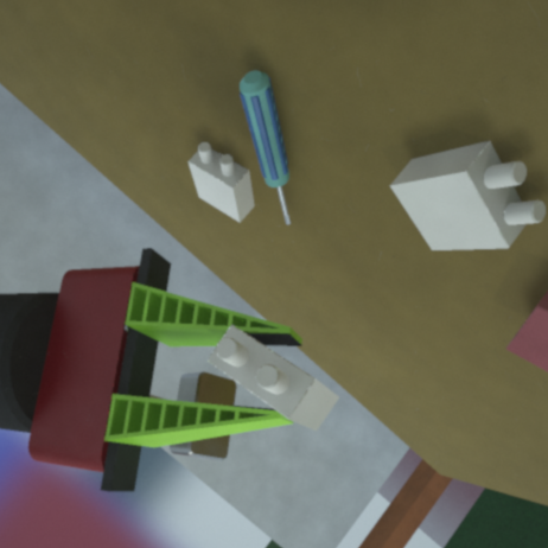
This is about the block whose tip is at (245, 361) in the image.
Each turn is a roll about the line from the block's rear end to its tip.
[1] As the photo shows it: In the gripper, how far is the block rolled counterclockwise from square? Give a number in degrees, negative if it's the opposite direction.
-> -29
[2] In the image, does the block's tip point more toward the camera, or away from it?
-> toward
